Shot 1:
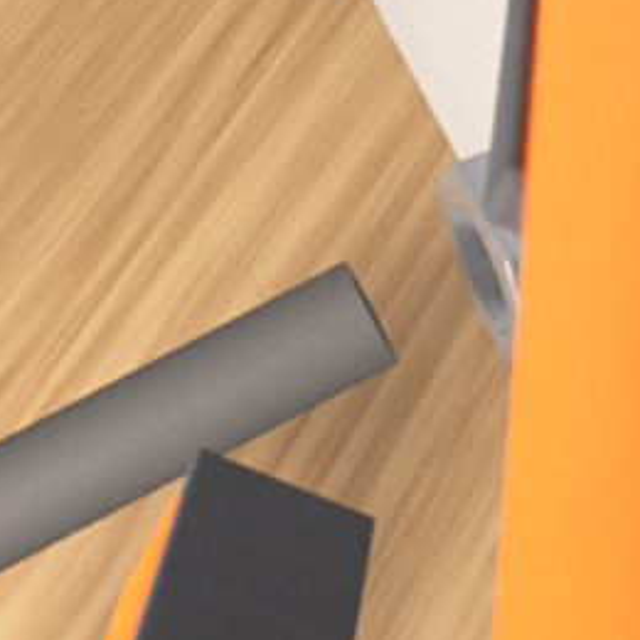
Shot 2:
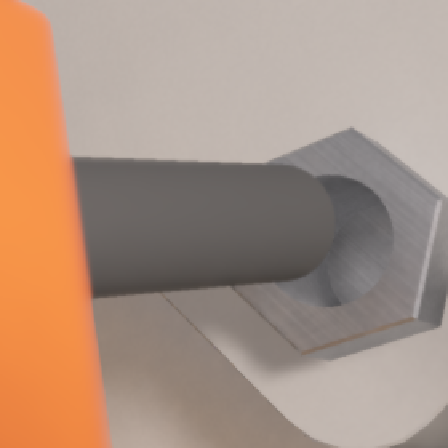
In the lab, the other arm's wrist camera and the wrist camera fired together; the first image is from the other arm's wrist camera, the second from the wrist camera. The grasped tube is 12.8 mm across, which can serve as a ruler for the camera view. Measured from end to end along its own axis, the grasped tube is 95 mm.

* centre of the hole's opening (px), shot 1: (480, 269)
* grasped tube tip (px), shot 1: (371, 311)
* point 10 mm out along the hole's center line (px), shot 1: (397, 302)
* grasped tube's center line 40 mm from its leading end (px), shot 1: (42, 484)
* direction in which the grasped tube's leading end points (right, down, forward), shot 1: [0.88, -0.46, 0.07]
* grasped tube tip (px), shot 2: (280, 222)
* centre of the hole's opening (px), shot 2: (325, 240)
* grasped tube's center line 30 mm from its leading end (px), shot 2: (113, 227)
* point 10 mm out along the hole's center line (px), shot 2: (292, 228)
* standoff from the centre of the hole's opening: 13 mm
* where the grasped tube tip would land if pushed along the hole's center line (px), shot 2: (324, 239)
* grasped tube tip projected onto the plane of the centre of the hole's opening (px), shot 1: (479, 268)

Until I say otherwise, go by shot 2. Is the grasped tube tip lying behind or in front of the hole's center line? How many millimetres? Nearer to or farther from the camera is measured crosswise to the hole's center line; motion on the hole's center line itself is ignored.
0 mm

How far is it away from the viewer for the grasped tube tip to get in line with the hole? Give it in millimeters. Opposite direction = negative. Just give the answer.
0

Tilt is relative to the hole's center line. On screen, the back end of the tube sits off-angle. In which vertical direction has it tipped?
Down

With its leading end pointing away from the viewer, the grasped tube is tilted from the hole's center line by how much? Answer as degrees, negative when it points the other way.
-4

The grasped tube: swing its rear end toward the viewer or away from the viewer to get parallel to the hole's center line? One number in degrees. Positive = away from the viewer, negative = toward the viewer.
-4

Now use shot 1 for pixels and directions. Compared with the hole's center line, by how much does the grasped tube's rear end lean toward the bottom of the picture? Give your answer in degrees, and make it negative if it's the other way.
6

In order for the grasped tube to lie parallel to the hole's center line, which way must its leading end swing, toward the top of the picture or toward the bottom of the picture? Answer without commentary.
down
